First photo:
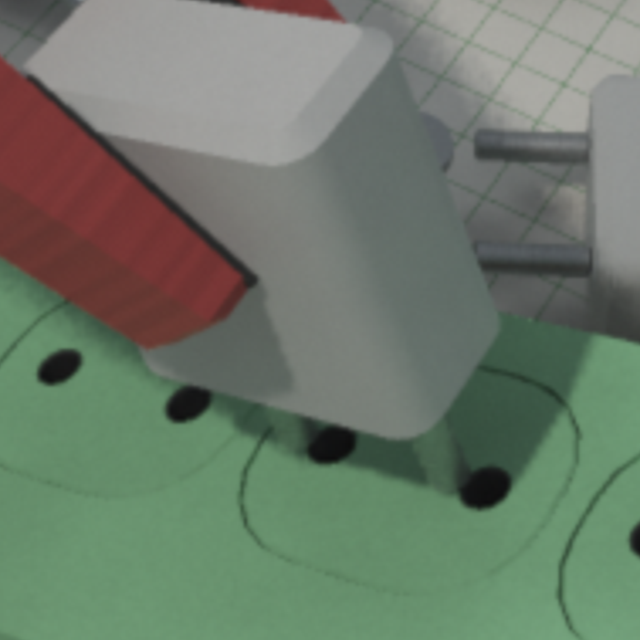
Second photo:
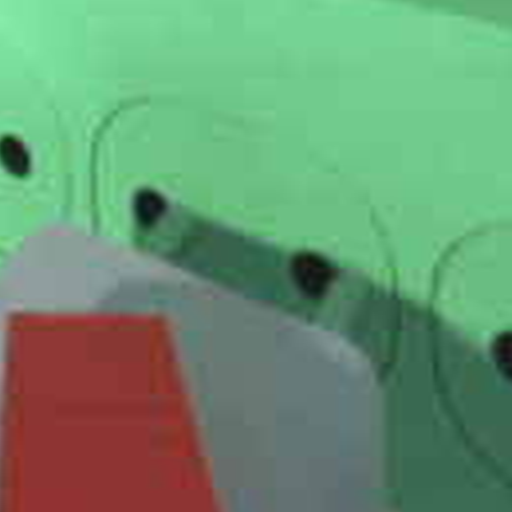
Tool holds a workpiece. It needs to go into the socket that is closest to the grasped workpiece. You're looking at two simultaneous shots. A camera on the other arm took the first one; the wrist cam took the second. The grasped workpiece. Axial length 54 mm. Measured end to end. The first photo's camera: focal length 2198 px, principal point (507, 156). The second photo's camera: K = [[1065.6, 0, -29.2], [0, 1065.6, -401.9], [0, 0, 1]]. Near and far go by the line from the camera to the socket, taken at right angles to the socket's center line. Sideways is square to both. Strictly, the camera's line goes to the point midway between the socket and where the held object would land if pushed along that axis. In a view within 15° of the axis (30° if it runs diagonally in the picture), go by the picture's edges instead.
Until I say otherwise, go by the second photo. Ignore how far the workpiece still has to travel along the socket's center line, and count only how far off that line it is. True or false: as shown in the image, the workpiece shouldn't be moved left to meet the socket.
False
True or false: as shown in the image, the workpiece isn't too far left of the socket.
True
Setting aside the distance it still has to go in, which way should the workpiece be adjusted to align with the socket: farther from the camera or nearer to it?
Farther
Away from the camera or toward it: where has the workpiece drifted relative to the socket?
Toward it
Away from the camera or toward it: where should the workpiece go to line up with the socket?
Away from it
